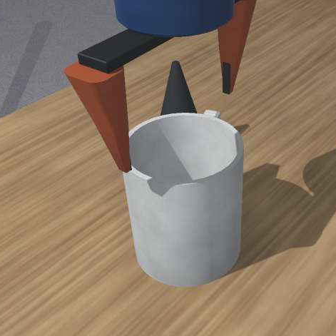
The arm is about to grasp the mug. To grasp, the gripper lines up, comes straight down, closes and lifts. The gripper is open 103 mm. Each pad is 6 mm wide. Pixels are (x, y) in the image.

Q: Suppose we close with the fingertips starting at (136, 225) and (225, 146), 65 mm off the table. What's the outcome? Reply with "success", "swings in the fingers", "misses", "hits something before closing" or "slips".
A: success
